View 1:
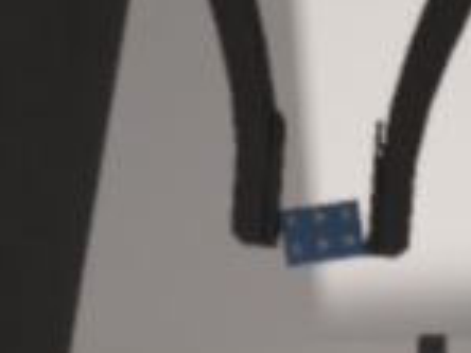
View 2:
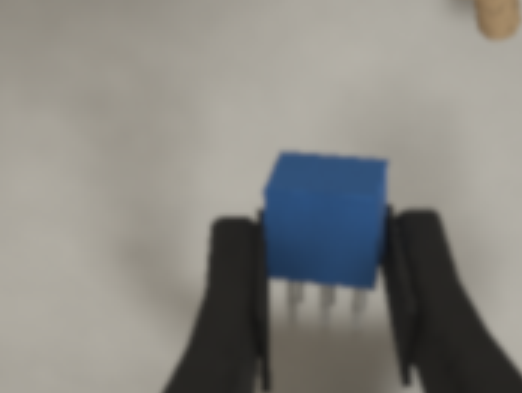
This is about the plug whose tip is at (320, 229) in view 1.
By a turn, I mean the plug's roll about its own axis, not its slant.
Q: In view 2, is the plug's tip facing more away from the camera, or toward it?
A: Away
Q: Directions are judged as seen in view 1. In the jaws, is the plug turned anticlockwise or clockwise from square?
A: Anticlockwise
